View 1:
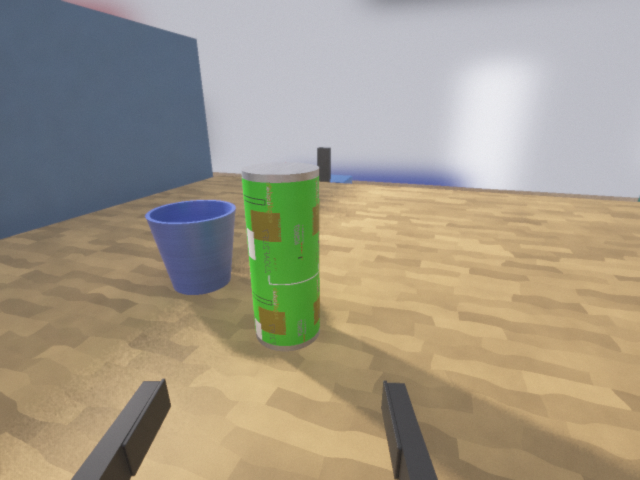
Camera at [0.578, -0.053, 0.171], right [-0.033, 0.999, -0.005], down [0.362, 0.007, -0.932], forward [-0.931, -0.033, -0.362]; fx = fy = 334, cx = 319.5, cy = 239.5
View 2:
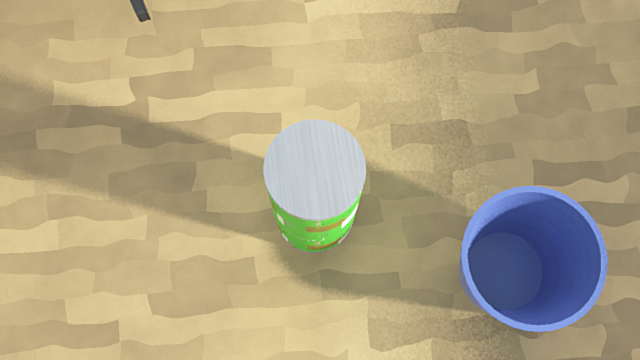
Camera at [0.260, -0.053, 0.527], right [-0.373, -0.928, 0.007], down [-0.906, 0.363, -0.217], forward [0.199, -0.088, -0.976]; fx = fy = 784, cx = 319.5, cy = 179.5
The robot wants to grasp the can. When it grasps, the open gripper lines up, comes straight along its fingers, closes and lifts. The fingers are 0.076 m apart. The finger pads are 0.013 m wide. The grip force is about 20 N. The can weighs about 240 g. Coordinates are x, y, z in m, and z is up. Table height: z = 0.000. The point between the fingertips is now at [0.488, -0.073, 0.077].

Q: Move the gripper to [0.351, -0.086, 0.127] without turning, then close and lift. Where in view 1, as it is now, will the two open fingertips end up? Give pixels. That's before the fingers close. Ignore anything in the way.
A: [227, 179] and [338, 179]

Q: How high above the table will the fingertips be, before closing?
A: 0.127 m

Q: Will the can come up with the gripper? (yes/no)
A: yes

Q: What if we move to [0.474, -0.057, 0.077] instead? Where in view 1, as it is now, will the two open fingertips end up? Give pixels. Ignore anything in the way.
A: [224, 364] and [416, 365]

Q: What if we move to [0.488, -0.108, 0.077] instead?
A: [72, 390] and [282, 391]
